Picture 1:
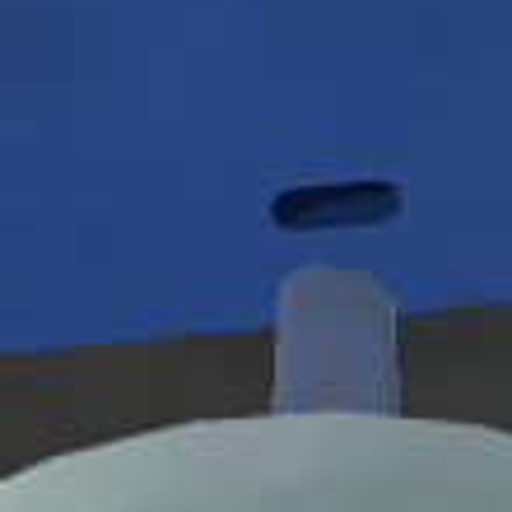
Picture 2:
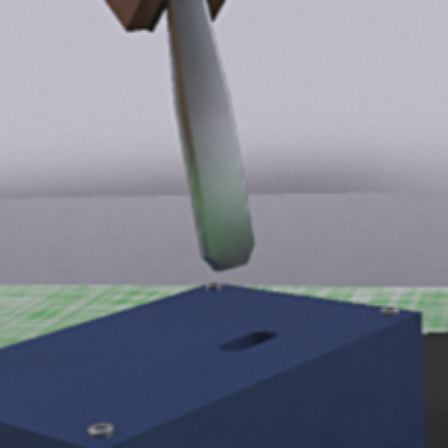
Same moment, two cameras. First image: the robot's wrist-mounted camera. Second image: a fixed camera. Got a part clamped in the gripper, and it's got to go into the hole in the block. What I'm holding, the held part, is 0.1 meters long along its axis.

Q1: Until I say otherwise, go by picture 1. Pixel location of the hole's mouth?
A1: [336, 206]
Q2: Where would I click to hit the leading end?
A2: [337, 275]
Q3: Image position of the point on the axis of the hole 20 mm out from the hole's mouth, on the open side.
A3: [343, 317]
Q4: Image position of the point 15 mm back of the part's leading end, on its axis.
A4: [336, 357]
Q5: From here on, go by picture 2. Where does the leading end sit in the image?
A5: [231, 267]
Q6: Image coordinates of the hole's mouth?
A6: [248, 341]
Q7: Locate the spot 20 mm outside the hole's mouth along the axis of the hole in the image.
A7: [243, 252]
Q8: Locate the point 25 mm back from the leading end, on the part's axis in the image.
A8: [212, 155]
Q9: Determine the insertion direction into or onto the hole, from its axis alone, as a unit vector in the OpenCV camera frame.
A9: [0.05, 0.98, 0.21]
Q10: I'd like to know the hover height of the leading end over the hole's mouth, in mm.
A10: 16
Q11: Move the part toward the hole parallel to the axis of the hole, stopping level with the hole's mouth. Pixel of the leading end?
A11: [235, 339]
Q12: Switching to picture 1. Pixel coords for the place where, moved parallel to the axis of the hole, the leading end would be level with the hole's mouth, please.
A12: [331, 185]
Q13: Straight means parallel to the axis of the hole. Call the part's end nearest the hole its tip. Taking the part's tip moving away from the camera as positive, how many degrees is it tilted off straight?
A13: 6.1°
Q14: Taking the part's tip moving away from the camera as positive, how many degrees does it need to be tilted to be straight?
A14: -6.1°
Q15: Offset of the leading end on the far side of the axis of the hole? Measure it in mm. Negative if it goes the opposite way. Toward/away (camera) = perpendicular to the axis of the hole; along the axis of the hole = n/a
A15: -3
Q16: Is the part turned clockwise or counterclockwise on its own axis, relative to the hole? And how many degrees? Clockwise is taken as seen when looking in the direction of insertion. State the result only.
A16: 16.1° clockwise
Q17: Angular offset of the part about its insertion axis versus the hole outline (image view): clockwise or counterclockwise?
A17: clockwise
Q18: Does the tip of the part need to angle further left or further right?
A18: Further left
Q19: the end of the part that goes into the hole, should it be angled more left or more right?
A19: left
